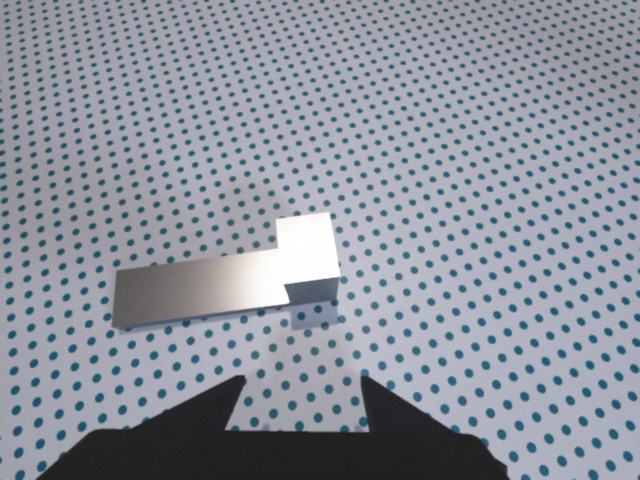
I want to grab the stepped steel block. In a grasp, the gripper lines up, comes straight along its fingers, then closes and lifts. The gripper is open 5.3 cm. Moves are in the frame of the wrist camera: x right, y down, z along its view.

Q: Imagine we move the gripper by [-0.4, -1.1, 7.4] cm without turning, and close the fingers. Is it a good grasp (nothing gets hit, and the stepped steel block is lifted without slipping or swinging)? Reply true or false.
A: false

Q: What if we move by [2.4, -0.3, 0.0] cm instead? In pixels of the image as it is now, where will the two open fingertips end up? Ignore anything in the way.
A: [296, 372] and [412, 374]

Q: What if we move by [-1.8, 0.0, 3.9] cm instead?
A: [227, 351] and [320, 352]

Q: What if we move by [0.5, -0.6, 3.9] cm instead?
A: [267, 340] and [360, 341]

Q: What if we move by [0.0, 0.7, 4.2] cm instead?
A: [260, 361] and [351, 362]

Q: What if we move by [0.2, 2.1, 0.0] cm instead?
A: [249, 425] and [364, 426]

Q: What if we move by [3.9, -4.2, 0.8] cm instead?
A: [329, 286] and [440, 286]

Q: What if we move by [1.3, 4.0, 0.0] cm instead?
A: [273, 465] and [389, 466]

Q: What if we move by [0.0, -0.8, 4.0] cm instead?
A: [259, 337] and [352, 338]
